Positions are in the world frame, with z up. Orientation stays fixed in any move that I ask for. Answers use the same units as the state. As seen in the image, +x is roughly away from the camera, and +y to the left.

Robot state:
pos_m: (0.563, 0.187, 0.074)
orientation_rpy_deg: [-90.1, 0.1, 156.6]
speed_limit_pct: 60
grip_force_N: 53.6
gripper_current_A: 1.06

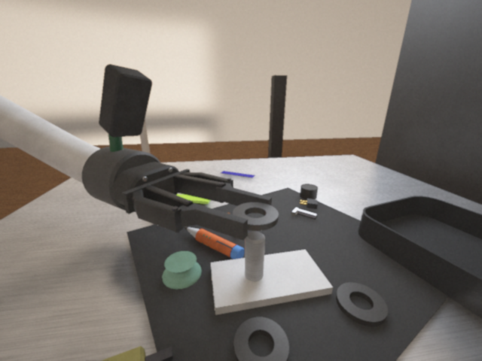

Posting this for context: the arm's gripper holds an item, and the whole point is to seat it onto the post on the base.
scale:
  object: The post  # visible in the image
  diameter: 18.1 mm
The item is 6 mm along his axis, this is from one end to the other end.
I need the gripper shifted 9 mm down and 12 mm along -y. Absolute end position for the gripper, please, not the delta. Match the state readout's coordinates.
(0.563, 0.175, 0.065)
